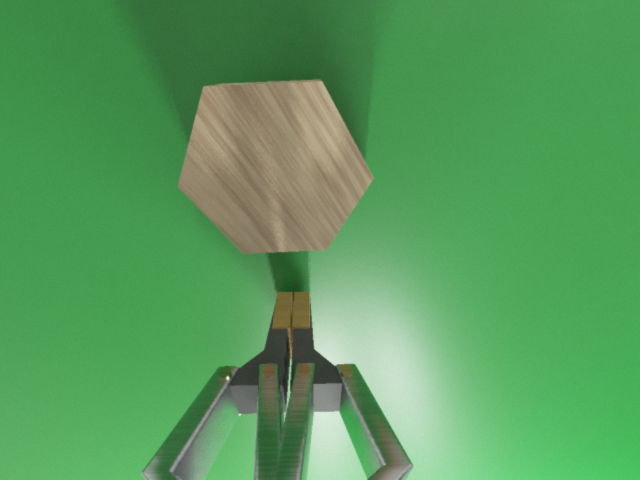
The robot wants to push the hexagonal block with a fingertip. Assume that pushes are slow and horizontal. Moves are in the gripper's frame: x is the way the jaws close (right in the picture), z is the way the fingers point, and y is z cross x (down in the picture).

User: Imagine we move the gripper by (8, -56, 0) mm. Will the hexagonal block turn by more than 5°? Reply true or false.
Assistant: true
